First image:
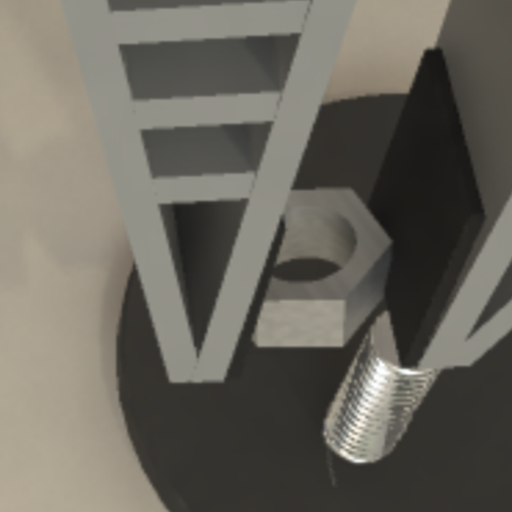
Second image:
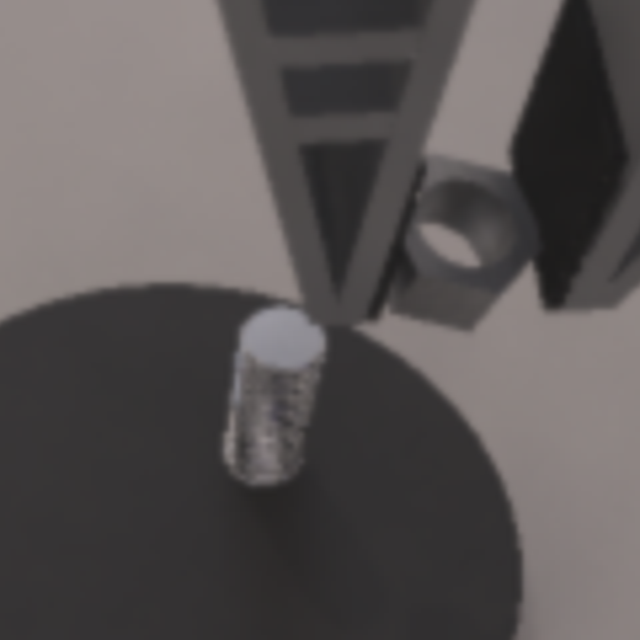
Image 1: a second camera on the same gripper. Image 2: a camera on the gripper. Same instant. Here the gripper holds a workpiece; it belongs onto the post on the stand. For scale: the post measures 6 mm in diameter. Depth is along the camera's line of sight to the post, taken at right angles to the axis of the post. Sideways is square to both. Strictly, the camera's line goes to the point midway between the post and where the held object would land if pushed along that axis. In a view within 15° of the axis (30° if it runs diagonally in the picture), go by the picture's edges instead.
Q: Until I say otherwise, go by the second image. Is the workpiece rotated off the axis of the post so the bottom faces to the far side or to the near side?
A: Far side
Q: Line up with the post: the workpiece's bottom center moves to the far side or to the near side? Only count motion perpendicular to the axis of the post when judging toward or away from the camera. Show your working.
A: The second image: bottom at [433, 265], post at [283, 337]
The first image: bottom at [304, 294], post at [411, 338]
Let g be the gap along the axis, d the offset away from the second image's camera, and s the offset to the right in the second image
s ≈ 8.8 mm
In the second image it looks 6.1 mm out along the axis: 0.64 g + 0.76 d - 0.04 s = 6.1
In the first image it looks -0.4 mm out along the axis: 0.56 g - 0.8 d - 0.22 s = -0.4
Solving: g = 6.8 mm, d = 2.8 mm
Final answer: Near side
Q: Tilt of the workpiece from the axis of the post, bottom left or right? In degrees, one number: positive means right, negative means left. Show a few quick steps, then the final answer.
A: Bottom at [433, 265]
10 mm back along its center line: [499, 177]
If it were straight, that would be at [463, 156]
The difference has a component of 40.1 px right
At about 16.57 px/mm, that's 40.1 / 16.57 = 2.4 mm
Its rear end leans asin(2.4 / 10) = 14° that way, so its bottom points left
Final answer: -14
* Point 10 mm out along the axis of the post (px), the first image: [455, 261]
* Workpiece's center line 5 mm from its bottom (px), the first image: [304, 244]
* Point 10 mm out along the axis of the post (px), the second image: [300, 239]
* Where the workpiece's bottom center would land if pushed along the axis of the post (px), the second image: [415, 330]
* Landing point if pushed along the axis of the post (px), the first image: [282, 344]
